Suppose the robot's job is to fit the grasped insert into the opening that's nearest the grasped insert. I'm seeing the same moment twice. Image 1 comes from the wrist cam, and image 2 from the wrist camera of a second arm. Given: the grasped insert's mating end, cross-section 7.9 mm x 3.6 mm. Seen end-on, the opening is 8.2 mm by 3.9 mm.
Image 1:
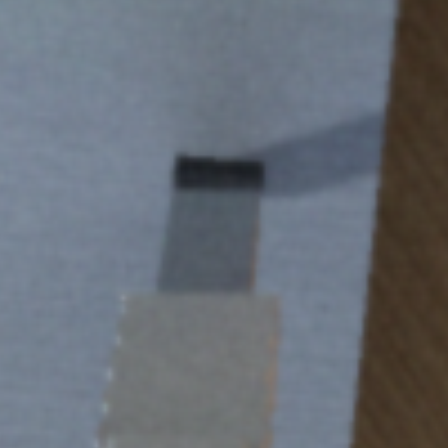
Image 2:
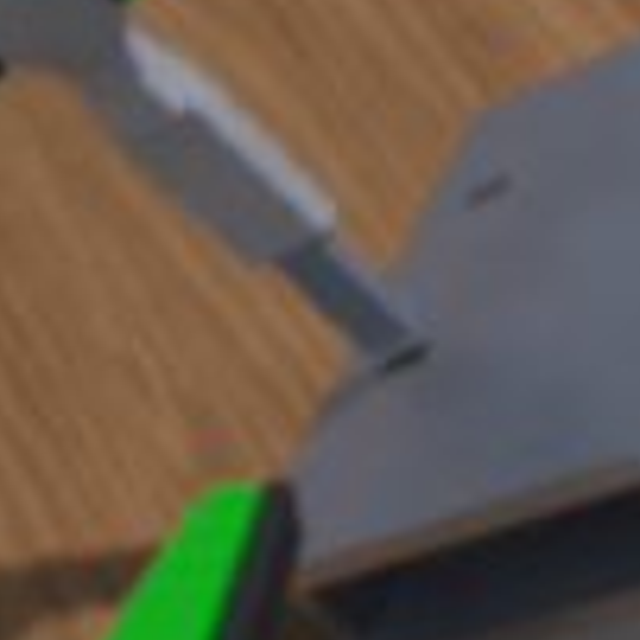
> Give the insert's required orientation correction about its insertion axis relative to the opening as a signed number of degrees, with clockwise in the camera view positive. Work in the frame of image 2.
6°
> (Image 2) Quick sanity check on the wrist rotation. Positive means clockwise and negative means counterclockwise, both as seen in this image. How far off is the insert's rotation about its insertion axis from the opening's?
-6°
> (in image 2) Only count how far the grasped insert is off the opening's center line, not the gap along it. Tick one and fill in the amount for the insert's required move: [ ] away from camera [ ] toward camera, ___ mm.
Toward camera, 1 mm
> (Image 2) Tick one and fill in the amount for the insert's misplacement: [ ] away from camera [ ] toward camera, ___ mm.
Away from camera, 1 mm
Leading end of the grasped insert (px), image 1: (216, 206)
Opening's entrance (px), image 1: (218, 177)
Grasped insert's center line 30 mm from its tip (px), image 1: (190, 402)
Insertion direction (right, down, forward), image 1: [0.00, -0.59, 0.81]
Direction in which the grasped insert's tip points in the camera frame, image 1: [0.00, -0.59, 0.81]
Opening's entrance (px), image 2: (404, 359)
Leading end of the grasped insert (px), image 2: (395, 336)
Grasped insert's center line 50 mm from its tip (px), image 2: (91, 44)
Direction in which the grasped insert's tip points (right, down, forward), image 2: [0.58, 0.65, 0.49]
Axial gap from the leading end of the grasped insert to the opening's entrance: 2 mm
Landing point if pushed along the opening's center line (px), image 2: (408, 350)
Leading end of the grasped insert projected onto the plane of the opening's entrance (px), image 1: (218, 192)
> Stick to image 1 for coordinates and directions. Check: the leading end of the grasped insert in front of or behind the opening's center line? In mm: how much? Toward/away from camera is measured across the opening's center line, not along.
Behind, 2 mm
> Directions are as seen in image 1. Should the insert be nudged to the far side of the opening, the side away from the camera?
No
